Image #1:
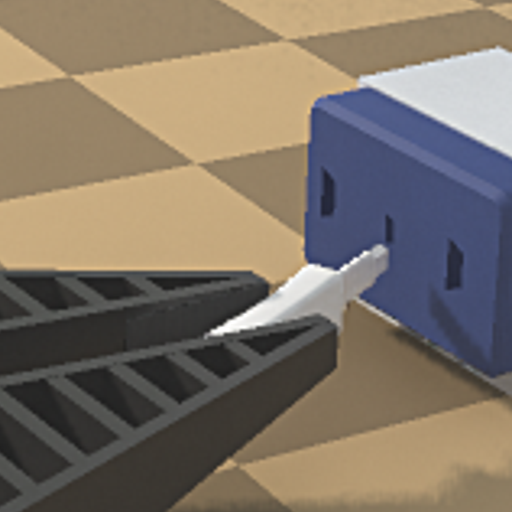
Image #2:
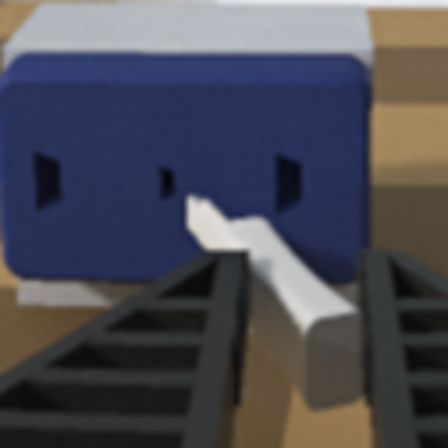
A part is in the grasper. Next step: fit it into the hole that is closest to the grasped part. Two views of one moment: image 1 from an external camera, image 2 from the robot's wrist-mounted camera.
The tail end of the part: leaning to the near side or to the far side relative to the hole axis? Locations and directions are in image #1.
near side
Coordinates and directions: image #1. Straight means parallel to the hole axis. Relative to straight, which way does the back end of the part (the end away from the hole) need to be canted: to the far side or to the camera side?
Far side
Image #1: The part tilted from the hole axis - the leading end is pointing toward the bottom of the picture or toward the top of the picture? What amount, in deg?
up, 12°
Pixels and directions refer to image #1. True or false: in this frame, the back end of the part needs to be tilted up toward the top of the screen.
True
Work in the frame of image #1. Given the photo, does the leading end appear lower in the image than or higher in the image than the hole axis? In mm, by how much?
lower, 4 mm
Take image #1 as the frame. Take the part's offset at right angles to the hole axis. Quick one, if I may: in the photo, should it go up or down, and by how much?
Up, 4 mm
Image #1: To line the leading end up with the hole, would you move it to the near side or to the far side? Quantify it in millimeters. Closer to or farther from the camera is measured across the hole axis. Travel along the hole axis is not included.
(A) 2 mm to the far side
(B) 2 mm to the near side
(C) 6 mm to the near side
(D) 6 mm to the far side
A
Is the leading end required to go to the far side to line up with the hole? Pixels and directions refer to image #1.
yes
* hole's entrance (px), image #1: [389, 230]
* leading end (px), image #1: [383, 257]
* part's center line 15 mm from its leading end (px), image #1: [335, 292]
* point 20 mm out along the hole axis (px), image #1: [287, 257]
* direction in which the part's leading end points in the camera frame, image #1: [0.51, -0.28, 0.81]
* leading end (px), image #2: [193, 209]
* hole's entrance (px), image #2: [167, 183]
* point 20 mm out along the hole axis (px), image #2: [151, 238]
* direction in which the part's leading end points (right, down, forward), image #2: [-0.39, -0.18, 0.90]
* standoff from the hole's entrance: 4 mm
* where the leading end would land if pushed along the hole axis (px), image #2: [196, 199]
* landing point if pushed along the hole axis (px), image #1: [403, 252]
